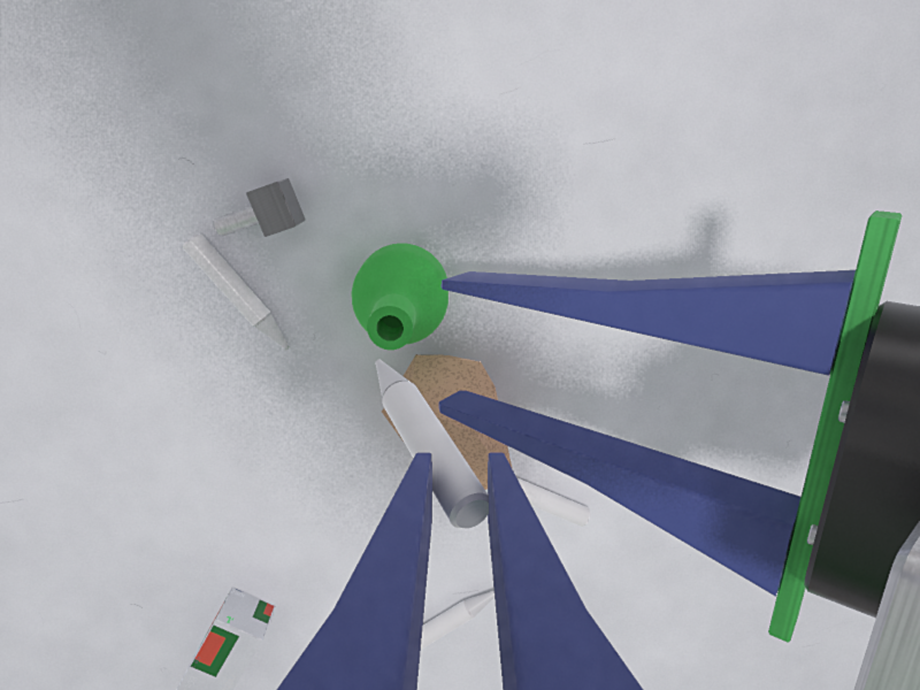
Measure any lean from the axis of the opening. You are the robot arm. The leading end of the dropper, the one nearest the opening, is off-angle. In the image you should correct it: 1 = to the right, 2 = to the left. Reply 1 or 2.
1
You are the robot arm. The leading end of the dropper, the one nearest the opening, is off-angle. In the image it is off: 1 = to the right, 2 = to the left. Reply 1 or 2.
2
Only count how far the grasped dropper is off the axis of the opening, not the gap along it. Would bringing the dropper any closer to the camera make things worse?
Yes
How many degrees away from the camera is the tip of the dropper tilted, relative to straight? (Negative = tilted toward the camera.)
-5°
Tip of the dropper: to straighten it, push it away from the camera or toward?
Away
